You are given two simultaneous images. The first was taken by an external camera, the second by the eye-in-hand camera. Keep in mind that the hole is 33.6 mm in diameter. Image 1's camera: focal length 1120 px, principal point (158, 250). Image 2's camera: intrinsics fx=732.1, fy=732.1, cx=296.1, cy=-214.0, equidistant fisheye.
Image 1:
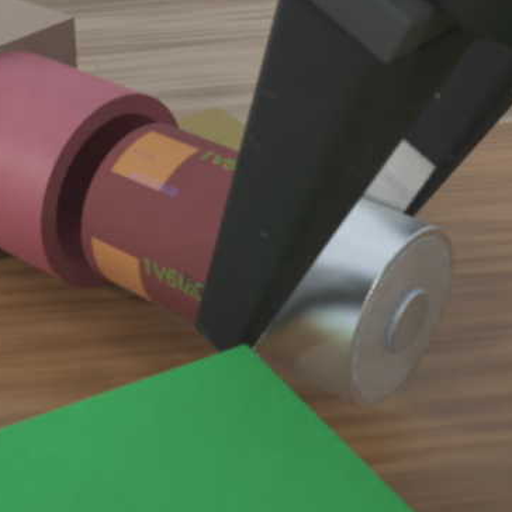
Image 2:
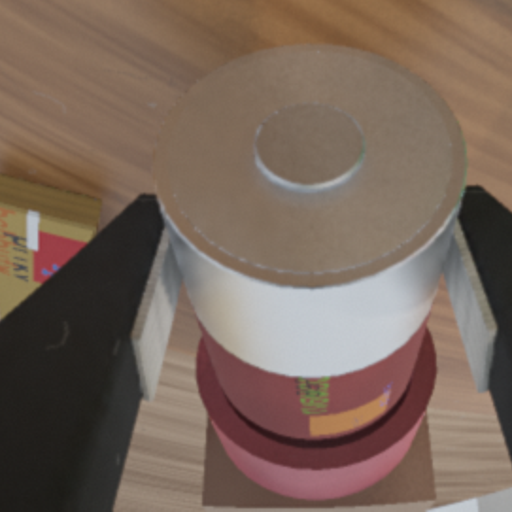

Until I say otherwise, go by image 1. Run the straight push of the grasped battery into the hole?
Yes. It's lined up and straight, so guide it straight in.
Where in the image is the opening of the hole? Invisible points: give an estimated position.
(116, 193)
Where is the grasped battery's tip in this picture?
(138, 202)
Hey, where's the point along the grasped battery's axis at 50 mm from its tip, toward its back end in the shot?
(349, 295)
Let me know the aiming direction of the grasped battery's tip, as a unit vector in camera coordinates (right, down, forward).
[-0.74, -0.35, 0.57]
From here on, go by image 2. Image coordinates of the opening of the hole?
(316, 362)
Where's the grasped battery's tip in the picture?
(314, 351)
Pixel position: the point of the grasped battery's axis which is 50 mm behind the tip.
(310, 204)
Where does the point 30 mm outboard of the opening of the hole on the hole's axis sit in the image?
(314, 295)
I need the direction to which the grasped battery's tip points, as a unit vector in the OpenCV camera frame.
[0.03, 0.91, 0.42]
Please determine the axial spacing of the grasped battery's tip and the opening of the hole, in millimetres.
5.9 mm
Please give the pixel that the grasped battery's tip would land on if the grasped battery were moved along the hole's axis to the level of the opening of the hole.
(314, 362)
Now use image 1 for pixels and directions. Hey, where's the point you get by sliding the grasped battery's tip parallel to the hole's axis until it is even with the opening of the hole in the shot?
(117, 192)
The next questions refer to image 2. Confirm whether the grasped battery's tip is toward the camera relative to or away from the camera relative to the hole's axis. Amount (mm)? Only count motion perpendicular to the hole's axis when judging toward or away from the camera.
0.0 mm
